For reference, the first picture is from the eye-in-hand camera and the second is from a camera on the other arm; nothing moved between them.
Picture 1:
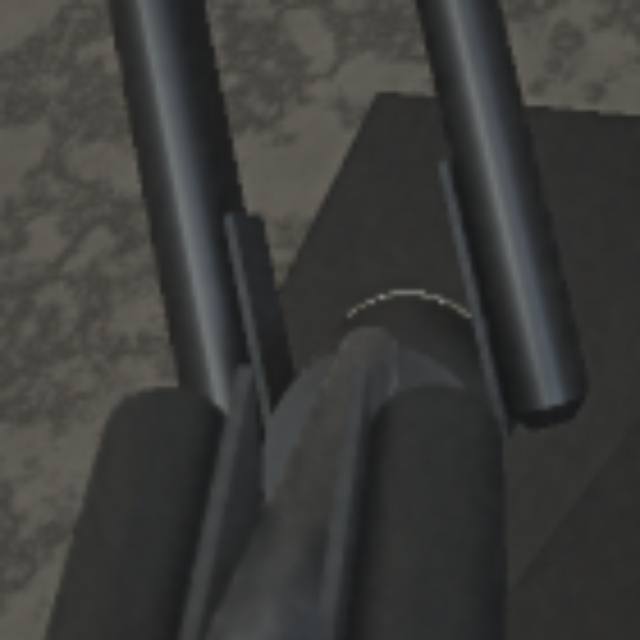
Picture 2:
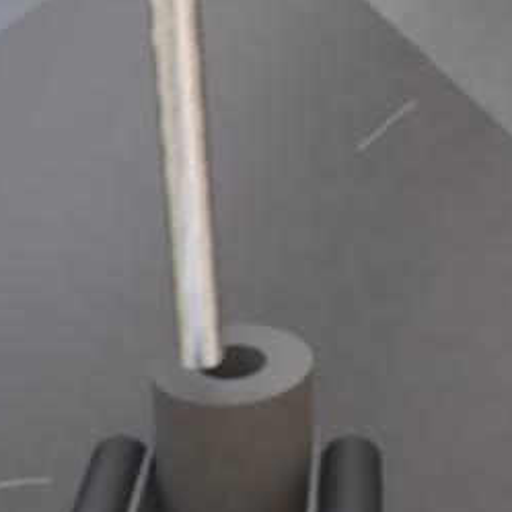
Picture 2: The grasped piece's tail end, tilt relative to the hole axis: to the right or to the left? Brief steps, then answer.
Leading end at (200, 356)
30 mm back along its center line: (180, 91)
If it were straight, that would be at (188, 92)
The difference has a component of 8.4 px to the left
At about 9.83 px/mm, that's 8.4 / 9.83 = 0.9 mm
Its tail end leans asin(0.9 / 30) = 2° that way, so its leading end points to the right
Answer: left
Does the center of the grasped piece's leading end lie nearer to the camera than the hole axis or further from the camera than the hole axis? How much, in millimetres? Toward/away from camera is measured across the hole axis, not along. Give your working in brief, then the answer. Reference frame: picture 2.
Picture 2: leading end at (200, 356), hole at (232, 361)
Picture 1: leading end at (369, 358), hole at (376, 464)
Let g be the gap along the axis, d the offset away from picture 2's camera, and s the offset to the right in picture 2
s ≈ -3.5 mm
In picture 2 it looks 0.8 mm out along the axis: 0.88 g + 0.48 d + 0.01 s = 0.8
In picture 1 it looks -4.0 mm across the axis (right is positive): 0.74 d - 0.67 s = -4.0
Solving: g = 5.6 mm, d = -8.6 mm
Answer: nearer, 8.6 mm
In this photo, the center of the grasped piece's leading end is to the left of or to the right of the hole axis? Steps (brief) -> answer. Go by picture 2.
Leading end at (200, 356), hole at (232, 361)
Gap along the axis ≈ 5.6 mm
Pushed straight in, it lands at (202, 402)
Its miss has a component of 30.9 px to the left
Scale that way ≈ 8.73 px/mm
Offset = 30.9 / 8.73 = 3.5 mm
Answer: left
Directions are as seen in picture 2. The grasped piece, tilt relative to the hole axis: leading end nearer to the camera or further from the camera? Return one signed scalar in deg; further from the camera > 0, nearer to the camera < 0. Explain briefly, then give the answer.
If it were straight, the grasped piece would be seen about 62° from end-on
It's seen about 63° from end-on
Its tail end leans 63 - 62 = 1° further from the camera, so its leading end points nearer to the camera
Answer: -1
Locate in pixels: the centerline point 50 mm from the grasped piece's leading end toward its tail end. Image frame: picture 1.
(317, 498)
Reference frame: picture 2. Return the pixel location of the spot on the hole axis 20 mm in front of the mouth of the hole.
(226, 204)
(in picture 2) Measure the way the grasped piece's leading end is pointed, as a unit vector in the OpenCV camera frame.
[0.03, 0.97, 0.24]
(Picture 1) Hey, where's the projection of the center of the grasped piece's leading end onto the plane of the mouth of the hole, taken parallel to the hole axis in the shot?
(375, 348)
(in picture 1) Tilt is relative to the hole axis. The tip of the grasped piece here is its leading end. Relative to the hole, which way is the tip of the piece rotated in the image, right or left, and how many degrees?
Left, 2 degrees
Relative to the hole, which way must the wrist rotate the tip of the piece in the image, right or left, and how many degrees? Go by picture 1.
Right, 2 degrees
